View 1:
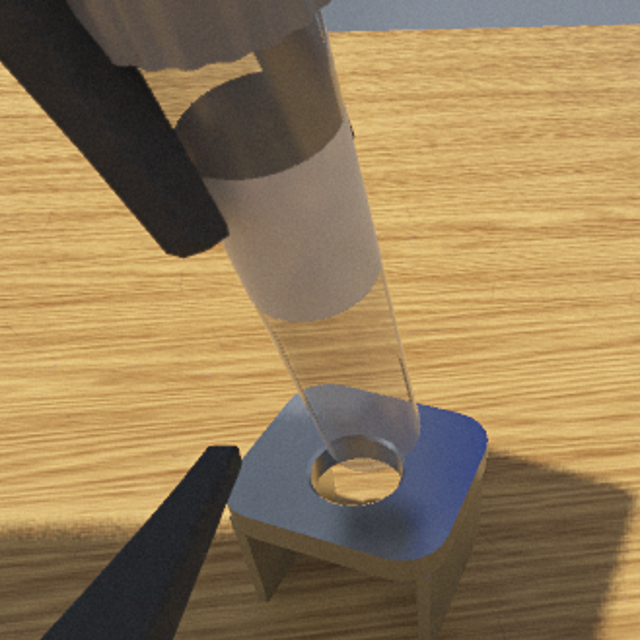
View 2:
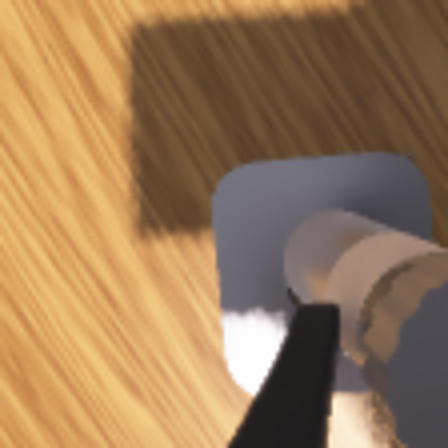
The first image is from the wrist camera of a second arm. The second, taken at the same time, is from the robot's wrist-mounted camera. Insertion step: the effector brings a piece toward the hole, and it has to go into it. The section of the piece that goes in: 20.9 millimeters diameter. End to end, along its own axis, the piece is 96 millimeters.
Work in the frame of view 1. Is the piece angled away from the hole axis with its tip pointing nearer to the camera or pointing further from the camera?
Further
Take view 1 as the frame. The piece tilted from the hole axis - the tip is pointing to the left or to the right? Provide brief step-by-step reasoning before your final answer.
Tip at (373,431)
50 mm back along its center line: (308,255)
If it were straight, that would be at (351,202)
The difference has a component of 48.4 px to the left
At about 6.57 px/mm, that's 48.4 / 6.57 = 7.4 mm
Its rear end leans asin(7.4 / 50) = 9° that way, so its tip points to the right
Final answer: Right
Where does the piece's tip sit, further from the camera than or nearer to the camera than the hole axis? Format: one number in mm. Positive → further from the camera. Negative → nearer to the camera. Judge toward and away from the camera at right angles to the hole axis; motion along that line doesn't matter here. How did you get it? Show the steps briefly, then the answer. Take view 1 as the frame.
Tip at (373,431), hole at (356,468)
Gap along the axis ≈ 14.6 mm
Pushed straight in, it lands at (377,477)
Its miss has a component of 11.7 px nearer to the camera
Scale that way ≈ 3.08 px/mm
Offset = 11.7 / 3.08 = 3.8 mm
Final answer: -3.8
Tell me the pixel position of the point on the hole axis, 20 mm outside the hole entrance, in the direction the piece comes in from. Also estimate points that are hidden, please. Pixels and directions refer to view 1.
(348,403)
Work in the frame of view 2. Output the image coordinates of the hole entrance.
(337,277)
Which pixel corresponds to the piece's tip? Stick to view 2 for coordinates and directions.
(333,260)
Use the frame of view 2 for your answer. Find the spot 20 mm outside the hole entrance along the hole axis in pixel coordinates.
(327,294)
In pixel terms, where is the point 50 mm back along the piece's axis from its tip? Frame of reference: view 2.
(395,303)
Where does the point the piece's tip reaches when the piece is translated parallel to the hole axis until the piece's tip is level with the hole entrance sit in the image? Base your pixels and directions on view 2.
(340,250)
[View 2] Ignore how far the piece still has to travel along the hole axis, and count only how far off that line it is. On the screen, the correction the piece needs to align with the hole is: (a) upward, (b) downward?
(b) downward
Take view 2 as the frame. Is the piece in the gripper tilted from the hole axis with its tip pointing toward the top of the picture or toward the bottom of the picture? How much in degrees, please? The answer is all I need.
0°
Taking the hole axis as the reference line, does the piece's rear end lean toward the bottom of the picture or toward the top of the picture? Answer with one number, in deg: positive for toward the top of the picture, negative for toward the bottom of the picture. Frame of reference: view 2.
0
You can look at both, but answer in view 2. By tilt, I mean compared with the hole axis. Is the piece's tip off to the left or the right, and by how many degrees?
The left, 17°
